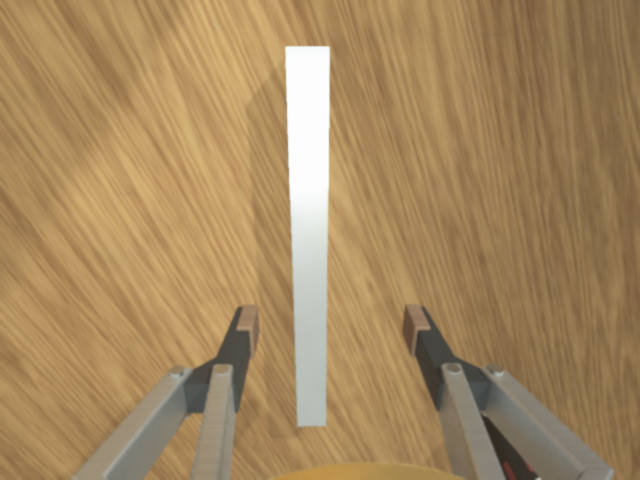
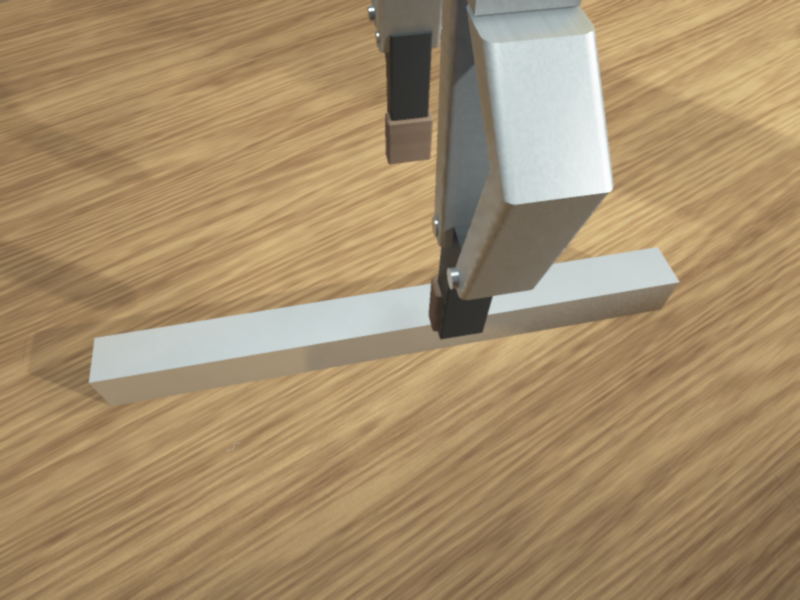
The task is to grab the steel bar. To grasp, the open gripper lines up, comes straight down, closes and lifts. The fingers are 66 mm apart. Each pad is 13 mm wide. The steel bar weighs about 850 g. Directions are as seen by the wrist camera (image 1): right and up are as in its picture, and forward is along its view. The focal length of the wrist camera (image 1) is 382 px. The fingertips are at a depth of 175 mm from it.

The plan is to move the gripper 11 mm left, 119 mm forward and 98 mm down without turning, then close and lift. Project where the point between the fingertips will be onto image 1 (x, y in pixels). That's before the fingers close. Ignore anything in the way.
[312, 414]

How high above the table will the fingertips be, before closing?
7 mm

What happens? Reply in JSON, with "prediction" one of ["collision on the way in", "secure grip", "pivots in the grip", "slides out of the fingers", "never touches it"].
{"prediction": "pivots in the grip"}

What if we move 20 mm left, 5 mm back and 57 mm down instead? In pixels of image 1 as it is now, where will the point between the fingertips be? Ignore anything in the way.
[287, 450]

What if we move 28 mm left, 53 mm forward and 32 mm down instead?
[280, 353]
